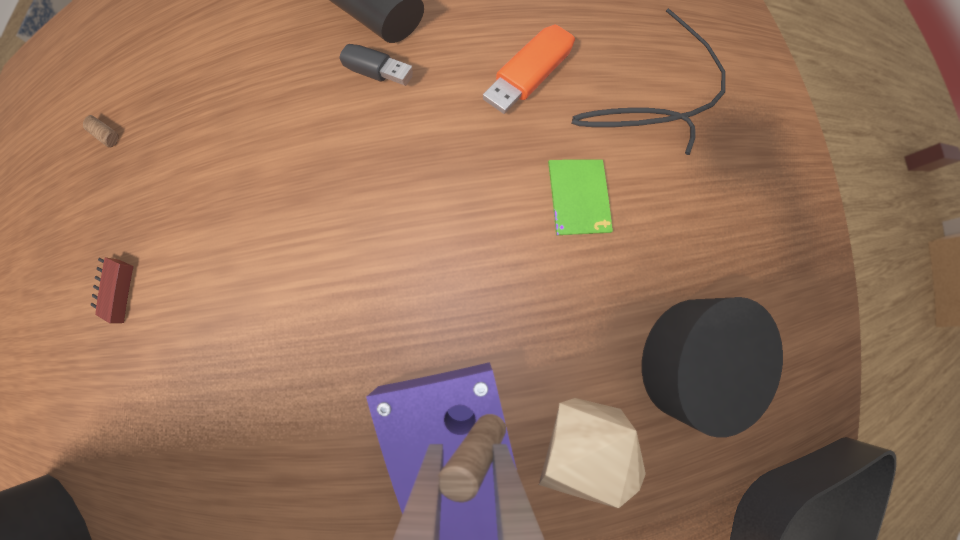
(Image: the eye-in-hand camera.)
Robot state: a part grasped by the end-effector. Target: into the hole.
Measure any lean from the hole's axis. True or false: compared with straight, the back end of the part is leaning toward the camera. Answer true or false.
false

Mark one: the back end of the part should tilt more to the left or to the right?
right

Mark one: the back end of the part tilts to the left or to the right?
left

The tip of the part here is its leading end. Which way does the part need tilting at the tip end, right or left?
Left

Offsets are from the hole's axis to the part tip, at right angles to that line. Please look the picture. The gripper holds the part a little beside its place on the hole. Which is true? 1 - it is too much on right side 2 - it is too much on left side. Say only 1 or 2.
1

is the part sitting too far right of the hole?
yes

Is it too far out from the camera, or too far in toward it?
Too far out from the camera, 2.0 mm.
